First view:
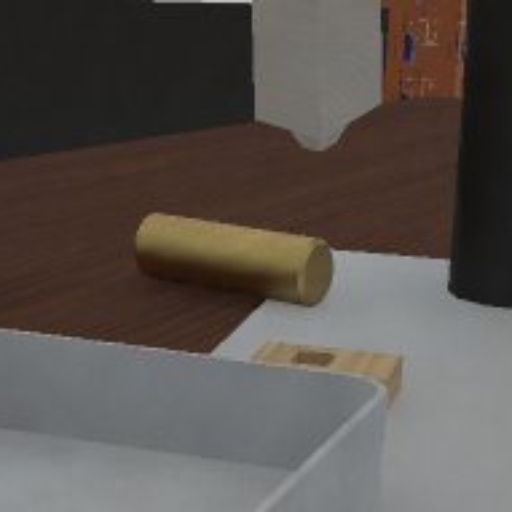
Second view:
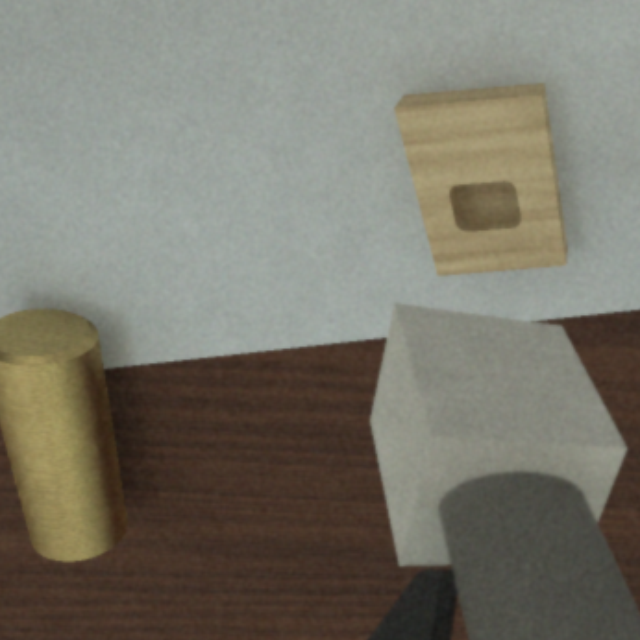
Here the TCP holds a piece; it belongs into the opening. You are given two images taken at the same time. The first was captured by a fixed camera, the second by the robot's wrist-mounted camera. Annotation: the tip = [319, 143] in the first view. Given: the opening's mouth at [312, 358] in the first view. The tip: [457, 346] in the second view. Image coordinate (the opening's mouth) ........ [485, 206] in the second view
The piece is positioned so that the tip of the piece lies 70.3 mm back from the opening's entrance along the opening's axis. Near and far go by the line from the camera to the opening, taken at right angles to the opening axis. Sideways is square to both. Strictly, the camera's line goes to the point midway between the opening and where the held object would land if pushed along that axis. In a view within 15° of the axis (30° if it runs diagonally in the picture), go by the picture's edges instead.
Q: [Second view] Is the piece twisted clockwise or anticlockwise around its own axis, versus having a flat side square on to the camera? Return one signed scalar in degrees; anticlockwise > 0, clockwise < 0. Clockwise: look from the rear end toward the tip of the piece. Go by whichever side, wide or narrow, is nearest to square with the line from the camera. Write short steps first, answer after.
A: Across its tip, its midline runs from [432, 343] to [482, 348]
Square to the camera, that would run from [433, 354] to [482, 338]
So it's rolled about 29° clockwise
Answer: -29

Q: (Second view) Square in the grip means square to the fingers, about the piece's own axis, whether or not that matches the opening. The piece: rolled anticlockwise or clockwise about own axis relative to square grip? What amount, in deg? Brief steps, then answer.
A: Across its tip, its midline runs from [432, 343] to [482, 348]
Square in the fingers, that would run from [431, 348] to [482, 343]
So it's rolled about 14° clockwise
Answer: Clockwise, 14°

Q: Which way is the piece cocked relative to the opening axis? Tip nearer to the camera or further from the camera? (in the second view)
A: Further

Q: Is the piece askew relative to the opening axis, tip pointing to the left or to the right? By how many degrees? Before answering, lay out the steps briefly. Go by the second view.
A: Tip at [457, 346]
50 mm back along its center line: [513, 502]
If it were straight, that would be at [408, 522]
The difference has a component of 95.1 px to the right
At about 6.42 px/mm, that's 95.1 / 6.42 = 14.8 mm
Its rear end leans asin(14.8 / 50) = 17° that way, so its tip points to the left
Answer: Left, 17°

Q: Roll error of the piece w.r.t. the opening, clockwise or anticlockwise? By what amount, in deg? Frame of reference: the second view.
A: Clockwise, 25°

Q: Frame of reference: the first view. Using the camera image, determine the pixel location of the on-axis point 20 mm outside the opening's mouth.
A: [315, 299]

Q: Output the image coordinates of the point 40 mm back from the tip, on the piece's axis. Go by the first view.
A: [317, 14]

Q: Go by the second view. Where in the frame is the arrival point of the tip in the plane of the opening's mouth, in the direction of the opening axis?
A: [496, 209]

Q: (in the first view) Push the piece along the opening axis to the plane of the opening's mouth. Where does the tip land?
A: [308, 359]
